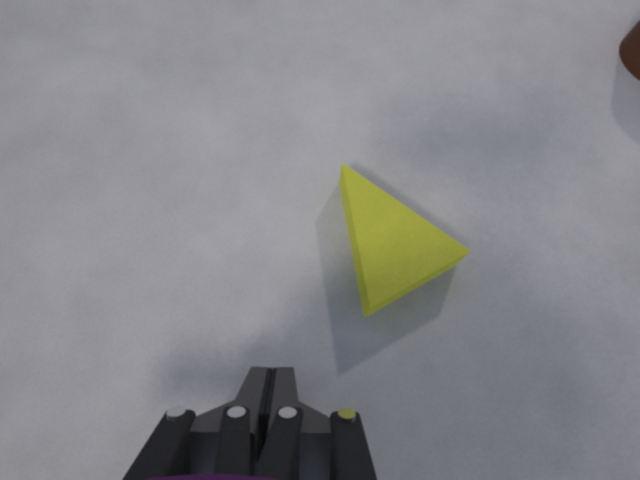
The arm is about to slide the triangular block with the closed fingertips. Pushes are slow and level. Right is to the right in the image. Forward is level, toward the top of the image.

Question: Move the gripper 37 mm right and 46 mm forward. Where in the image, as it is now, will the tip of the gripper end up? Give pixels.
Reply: [376, 263]

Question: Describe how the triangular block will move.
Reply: It slides, and turns counterclockwise by about 25° (seen from above).

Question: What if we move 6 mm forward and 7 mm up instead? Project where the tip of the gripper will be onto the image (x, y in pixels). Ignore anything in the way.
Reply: [271, 370]

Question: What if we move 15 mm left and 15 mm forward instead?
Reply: [231, 342]
